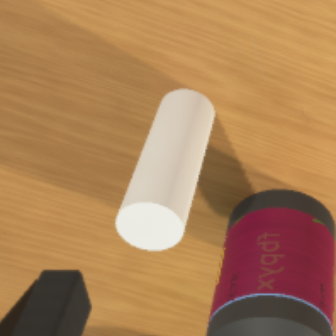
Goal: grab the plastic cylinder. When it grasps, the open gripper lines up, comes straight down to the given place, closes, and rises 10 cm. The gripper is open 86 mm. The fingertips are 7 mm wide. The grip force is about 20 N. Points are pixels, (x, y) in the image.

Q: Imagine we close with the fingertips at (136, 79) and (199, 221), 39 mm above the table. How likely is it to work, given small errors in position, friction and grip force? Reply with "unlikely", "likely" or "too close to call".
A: likely
